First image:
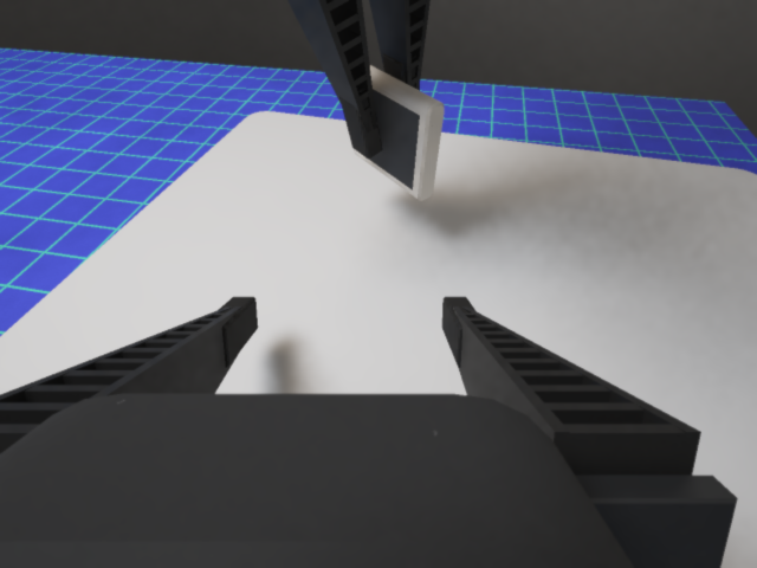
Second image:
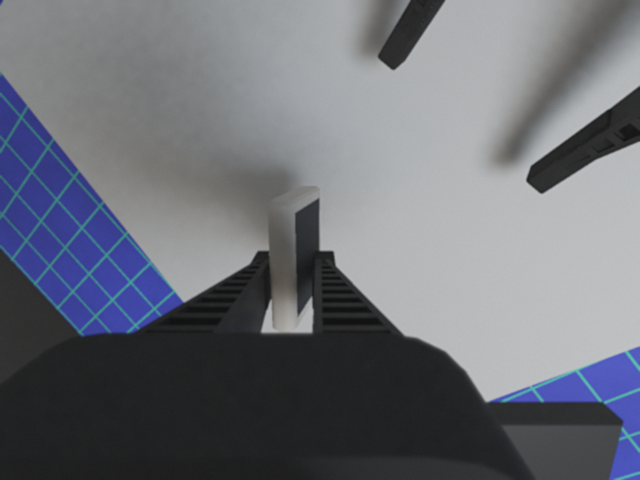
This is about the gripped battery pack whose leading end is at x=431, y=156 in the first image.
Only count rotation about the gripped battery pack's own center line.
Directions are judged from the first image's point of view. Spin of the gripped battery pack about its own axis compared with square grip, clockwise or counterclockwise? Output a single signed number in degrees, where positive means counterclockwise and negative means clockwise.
-14.4
